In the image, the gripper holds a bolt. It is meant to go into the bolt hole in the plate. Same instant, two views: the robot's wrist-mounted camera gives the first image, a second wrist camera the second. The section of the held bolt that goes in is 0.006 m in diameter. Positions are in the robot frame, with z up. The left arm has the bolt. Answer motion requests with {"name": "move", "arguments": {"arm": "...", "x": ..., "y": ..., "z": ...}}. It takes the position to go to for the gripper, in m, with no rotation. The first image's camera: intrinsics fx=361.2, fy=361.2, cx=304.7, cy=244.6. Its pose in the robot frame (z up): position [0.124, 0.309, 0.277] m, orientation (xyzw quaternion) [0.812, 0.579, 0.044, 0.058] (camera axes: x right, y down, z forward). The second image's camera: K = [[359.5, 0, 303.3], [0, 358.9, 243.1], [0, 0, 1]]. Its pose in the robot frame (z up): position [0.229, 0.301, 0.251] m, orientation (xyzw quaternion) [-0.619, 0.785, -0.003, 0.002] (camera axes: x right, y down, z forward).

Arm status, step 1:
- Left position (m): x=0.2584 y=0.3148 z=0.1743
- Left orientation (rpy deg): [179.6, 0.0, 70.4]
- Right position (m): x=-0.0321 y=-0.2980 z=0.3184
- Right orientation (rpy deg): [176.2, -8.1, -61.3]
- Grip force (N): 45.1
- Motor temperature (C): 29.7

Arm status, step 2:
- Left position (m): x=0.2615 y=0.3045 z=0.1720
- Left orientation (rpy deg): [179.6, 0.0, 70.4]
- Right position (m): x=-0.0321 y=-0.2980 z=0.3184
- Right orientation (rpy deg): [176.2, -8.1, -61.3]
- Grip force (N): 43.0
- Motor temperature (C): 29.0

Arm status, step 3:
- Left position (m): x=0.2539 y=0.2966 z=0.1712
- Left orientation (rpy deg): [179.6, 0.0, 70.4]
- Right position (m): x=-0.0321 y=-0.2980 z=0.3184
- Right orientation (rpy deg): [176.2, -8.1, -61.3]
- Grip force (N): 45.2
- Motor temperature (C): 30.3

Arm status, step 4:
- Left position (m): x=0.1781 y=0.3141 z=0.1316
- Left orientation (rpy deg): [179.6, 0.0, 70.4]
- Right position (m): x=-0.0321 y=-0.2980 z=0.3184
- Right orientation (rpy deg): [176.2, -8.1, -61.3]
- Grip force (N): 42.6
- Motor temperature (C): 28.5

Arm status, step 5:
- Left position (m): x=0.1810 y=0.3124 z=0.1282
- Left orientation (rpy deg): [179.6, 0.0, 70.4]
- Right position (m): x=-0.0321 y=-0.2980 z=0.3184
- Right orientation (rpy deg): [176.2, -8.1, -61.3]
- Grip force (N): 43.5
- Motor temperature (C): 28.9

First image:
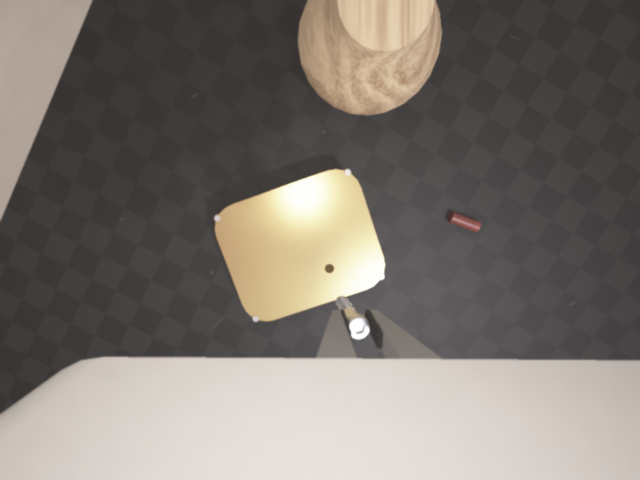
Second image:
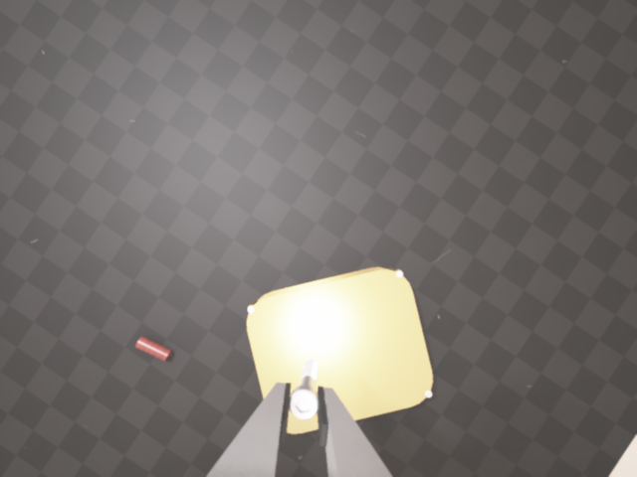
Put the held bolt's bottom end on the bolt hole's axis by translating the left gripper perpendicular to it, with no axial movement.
{"name": "move", "arguments": {"arm": "left", "x": 0.1811, "y": 0.3120, "z": 0.1282}}
